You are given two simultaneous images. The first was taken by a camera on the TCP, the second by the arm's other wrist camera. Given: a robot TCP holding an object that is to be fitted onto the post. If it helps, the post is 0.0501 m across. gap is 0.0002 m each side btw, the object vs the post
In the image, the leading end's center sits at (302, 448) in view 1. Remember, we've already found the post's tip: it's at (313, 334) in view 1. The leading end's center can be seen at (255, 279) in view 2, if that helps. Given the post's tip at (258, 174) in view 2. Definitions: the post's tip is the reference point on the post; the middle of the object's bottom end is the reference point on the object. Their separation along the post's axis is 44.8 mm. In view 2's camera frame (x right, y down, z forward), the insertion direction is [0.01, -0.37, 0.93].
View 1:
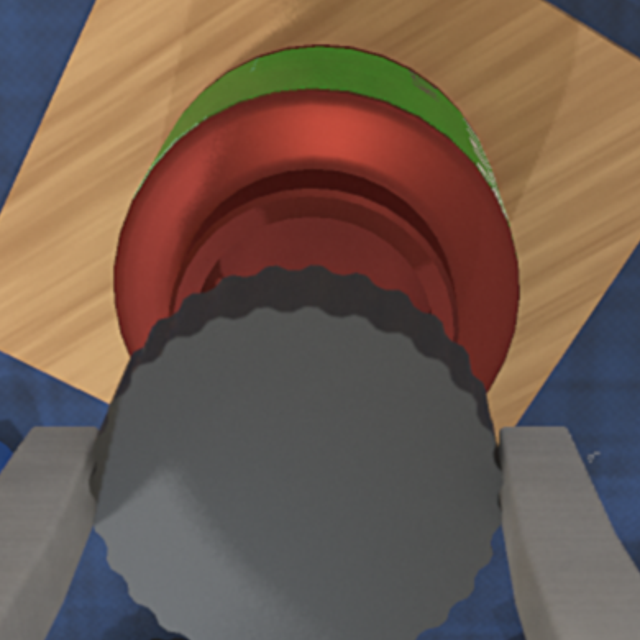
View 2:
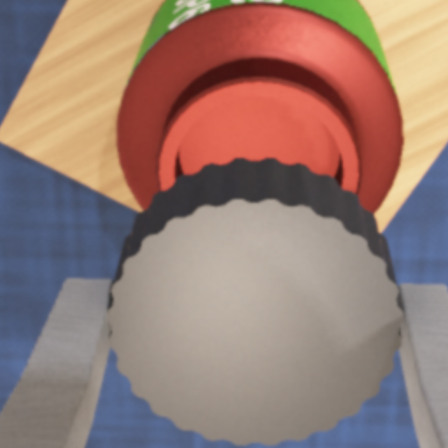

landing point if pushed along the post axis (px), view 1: (313, 333)
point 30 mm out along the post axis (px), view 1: (306, 405)
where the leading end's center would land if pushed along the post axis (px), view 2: (258, 174)

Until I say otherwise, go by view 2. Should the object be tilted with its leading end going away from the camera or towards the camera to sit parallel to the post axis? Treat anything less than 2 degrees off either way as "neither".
neither
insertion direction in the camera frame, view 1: [-0.01, -0.45, 0.89]
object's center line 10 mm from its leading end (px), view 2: (255, 309)
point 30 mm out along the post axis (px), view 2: (257, 240)
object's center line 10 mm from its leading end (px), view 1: (299, 480)

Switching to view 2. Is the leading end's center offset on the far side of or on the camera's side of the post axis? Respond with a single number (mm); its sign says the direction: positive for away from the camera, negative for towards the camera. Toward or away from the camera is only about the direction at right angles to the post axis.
0.0
